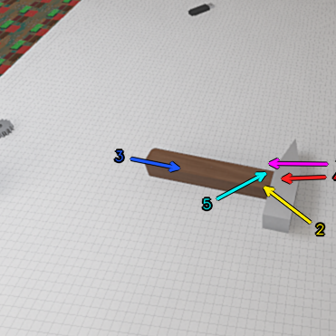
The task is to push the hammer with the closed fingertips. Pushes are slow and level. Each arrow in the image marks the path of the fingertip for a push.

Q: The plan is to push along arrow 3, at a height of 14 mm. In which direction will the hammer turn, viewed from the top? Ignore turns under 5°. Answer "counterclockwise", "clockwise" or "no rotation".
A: no rotation
